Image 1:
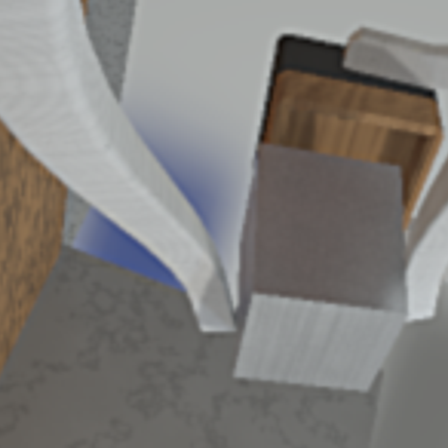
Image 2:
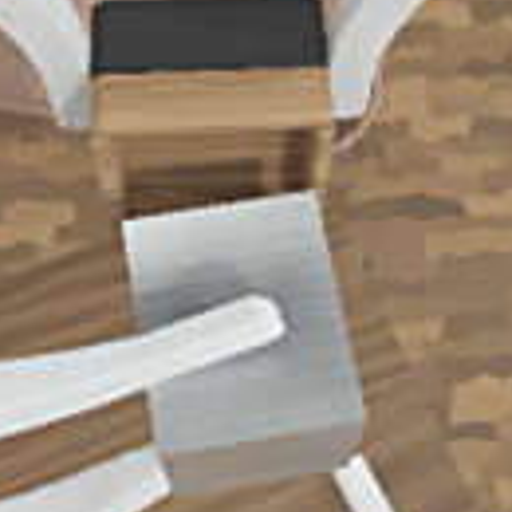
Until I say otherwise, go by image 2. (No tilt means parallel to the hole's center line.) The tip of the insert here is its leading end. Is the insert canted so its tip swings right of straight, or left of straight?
Left

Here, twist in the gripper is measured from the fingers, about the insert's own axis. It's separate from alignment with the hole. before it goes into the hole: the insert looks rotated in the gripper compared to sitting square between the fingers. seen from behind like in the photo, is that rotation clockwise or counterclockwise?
clockwise

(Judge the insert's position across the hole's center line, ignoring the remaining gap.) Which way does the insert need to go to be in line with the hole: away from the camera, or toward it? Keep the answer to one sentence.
It needs to go toward the camera.

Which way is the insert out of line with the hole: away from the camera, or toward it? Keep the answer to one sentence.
It is out of line away from the camera.

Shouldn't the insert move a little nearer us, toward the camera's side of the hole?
Yes
